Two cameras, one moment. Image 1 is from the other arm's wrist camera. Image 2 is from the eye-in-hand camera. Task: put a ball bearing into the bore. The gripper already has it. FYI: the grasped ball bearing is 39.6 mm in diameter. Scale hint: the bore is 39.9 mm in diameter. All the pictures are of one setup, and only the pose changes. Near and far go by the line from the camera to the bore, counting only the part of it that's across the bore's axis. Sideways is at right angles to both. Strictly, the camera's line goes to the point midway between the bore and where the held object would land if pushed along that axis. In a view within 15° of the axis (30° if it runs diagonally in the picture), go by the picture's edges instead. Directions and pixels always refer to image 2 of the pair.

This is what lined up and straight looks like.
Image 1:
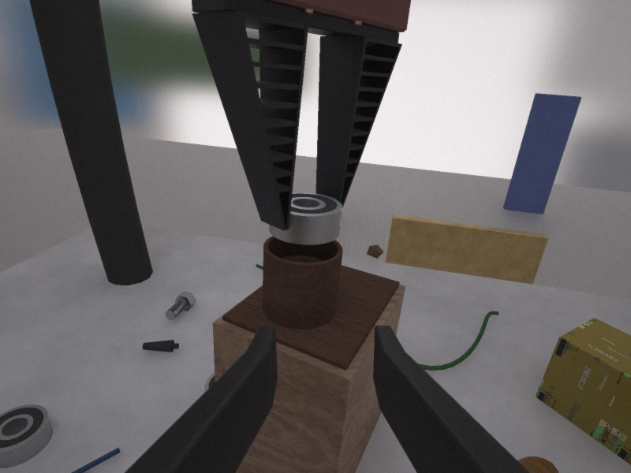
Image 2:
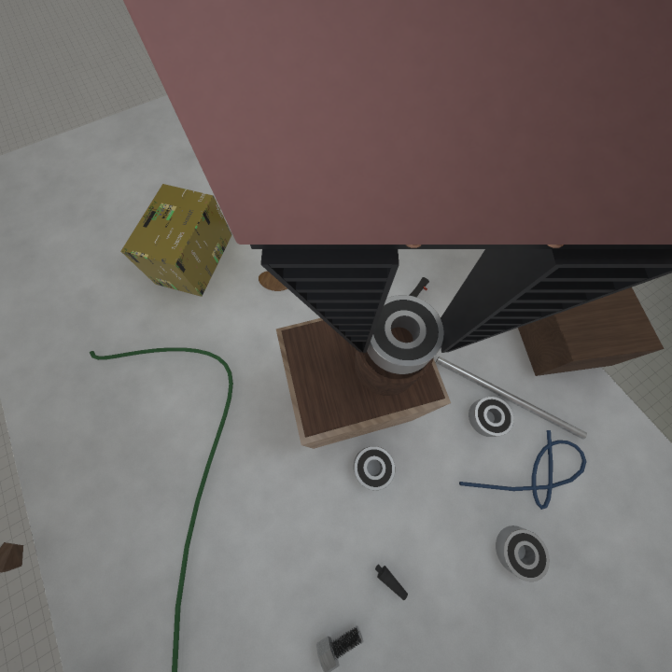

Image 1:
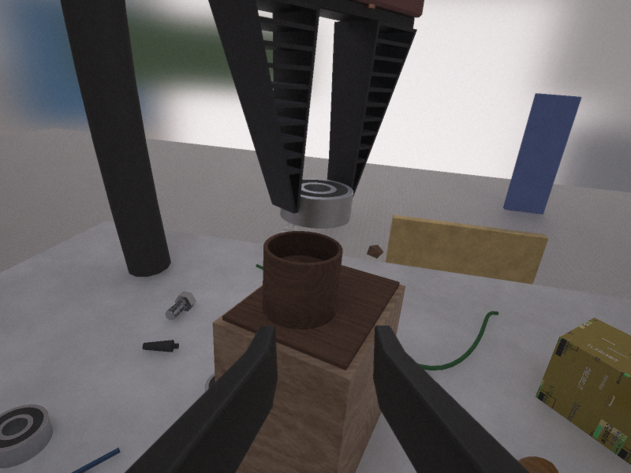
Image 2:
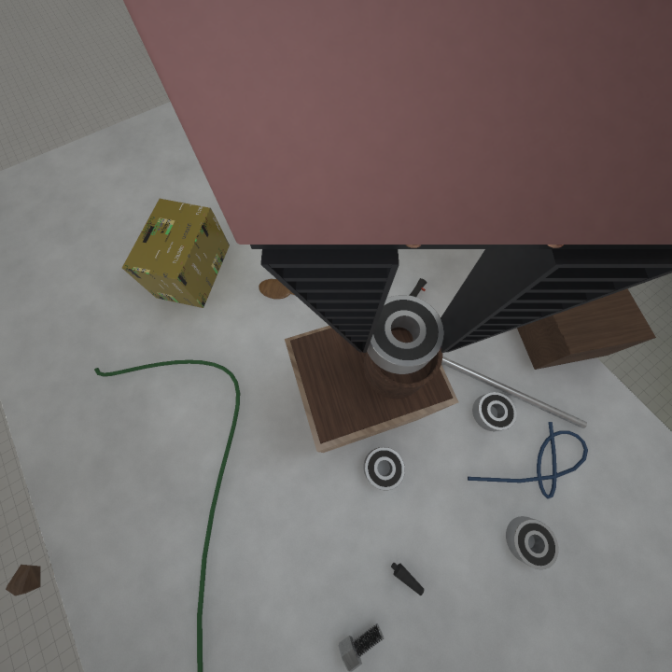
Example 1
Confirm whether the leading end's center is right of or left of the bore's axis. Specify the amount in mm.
left, 6.3 mm
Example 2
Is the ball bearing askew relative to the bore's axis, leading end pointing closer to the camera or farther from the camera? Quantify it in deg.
0°
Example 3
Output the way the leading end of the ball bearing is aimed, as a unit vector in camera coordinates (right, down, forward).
[0.00, 0.35, 0.94]

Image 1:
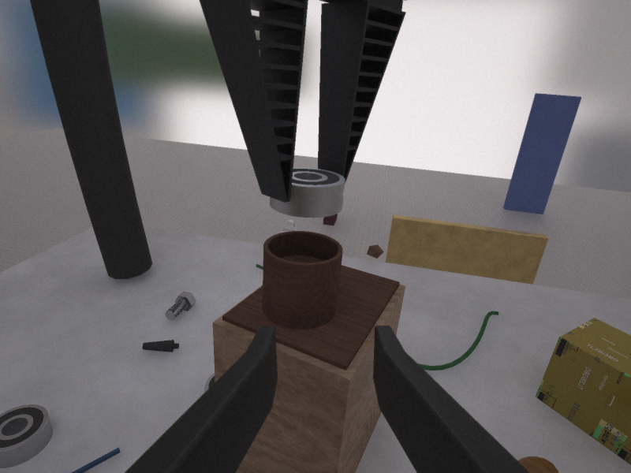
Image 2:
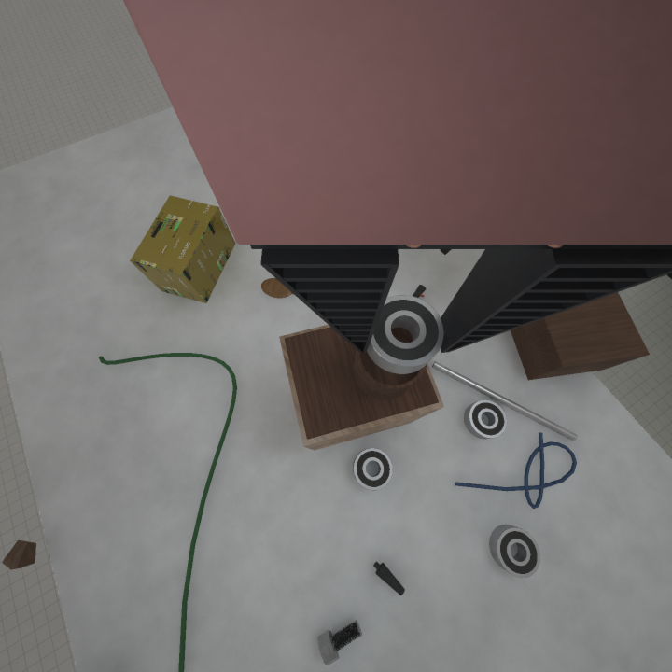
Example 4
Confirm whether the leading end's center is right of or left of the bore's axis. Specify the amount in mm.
0.0 mm
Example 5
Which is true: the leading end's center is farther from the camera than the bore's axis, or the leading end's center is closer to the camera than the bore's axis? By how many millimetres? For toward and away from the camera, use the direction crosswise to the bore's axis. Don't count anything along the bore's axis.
farther, 0.1 mm
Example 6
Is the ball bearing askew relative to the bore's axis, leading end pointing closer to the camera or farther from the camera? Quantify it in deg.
0°
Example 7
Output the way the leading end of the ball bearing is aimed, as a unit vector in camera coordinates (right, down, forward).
[0.00, 0.35, 0.94]

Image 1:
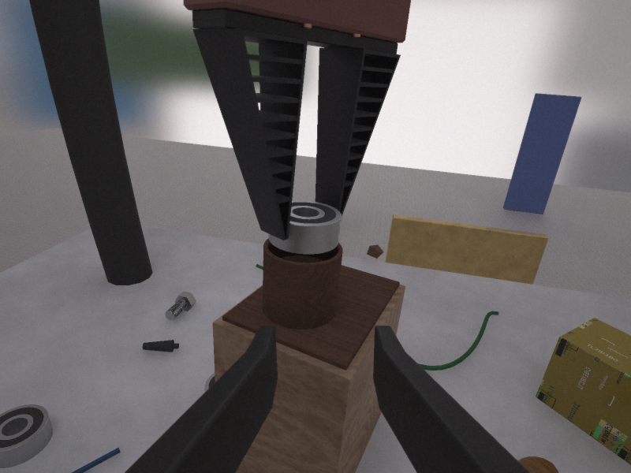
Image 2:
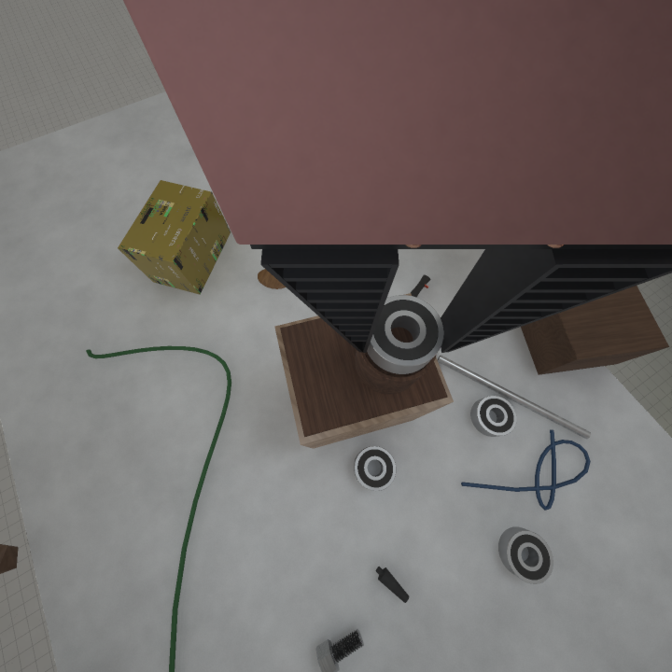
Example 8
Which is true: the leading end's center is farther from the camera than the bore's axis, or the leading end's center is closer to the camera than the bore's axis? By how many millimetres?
0.0 mm
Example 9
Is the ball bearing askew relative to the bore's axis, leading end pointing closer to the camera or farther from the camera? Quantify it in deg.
0°
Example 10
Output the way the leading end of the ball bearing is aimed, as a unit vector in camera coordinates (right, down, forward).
[0.00, 0.36, 0.93]
